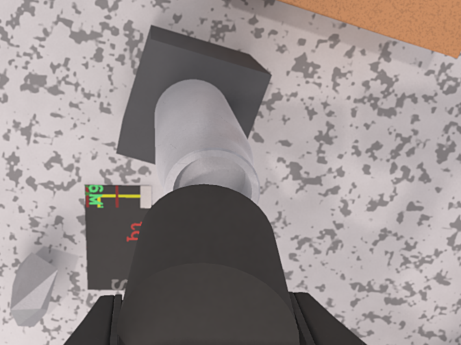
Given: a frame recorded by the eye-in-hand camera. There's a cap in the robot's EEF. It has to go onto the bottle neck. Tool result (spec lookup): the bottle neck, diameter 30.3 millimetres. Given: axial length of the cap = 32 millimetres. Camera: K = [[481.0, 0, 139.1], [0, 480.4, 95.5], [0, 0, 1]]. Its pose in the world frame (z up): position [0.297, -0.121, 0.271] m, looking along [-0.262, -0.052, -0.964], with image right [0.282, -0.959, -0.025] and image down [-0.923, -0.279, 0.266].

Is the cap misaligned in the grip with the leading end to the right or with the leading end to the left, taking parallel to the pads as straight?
Right
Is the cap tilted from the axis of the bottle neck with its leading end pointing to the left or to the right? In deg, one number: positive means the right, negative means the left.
6
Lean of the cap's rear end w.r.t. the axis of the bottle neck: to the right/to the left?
Left
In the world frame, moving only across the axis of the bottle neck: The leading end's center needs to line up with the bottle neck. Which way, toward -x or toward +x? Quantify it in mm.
0 mm
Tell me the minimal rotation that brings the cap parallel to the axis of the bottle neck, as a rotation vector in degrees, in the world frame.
[6, 2, 0]
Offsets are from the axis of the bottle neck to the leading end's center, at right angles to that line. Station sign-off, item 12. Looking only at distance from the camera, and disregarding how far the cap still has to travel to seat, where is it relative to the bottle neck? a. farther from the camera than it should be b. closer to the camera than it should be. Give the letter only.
b
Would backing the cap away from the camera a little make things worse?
No
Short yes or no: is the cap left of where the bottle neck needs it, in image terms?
Yes
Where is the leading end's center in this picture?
[205, 245]
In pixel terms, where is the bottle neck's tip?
[212, 193]
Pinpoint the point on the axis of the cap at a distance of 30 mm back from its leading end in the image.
[205, 335]
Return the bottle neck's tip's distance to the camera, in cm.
15.6 cm
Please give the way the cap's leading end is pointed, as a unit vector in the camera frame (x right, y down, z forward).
[0.13, -0.28, 0.95]
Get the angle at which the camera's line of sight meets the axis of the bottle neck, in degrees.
28°
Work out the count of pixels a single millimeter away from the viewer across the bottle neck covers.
2.9
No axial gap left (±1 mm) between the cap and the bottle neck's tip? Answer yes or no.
No
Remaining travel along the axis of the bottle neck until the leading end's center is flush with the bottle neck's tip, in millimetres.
32 mm
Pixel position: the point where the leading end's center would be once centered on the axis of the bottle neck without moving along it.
[227, 251]
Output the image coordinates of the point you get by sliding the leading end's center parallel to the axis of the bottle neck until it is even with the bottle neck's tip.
[195, 188]
